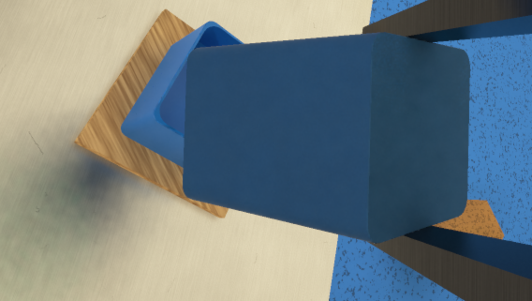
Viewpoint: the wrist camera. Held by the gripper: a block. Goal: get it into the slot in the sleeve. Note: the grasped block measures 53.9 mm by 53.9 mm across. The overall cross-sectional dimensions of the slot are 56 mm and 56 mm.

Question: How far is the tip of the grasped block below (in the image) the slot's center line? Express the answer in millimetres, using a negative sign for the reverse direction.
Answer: 11.9
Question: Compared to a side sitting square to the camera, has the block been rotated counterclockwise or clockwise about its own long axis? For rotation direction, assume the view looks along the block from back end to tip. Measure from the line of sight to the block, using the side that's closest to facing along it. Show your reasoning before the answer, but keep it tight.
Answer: Across its tip, its midline runs from x=244, y=192 to x=249, y=53
Square to the camera, that would run from x=240, y=192 to x=252, y=53
So it's rolled about 4° counterclockwise
Final answer: Counterclockwise
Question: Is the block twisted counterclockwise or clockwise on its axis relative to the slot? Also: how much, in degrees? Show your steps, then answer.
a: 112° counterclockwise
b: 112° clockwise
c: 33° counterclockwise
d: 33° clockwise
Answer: Across its tip, its midline runs from x=244, y=192 to x=249, y=53
Matched to the slot, that would run from x=212, y=185 to x=276, y=67
So it's rolled about 33° counterclockwise
Final answer: c
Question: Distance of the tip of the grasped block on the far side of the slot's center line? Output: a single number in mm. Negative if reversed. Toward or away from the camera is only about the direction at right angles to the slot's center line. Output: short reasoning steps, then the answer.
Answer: Tip at x=246, y=122, slot at x=232, y=98
Gap along the axis ≈ 47.5 mm
Pushed straight in, it lands at x=193, y=139
Its miss has a component of 51.2 px to the near side
Scale that way ≈ 1.95 px/mm
Offset = 51.2 / 1.95 = 26.3 mm
Final answer: -26.3
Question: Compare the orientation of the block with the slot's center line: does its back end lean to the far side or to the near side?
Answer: Far side
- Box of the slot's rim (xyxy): [153, 20, 295, 176]
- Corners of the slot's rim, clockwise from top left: x=210, y=20, x=295, y=84, x=254, y=176, x=153, y=116
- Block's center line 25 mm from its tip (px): x=291, y=125
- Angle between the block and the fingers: 10°
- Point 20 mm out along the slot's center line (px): x=254, y=90
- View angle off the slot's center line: 31°
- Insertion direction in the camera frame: [-0.68, 0.20, 0.70]
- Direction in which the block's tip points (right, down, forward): [-0.79, 0.00, 0.62]
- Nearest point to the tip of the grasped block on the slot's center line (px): x=288, y=76
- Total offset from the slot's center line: 28.9 mm
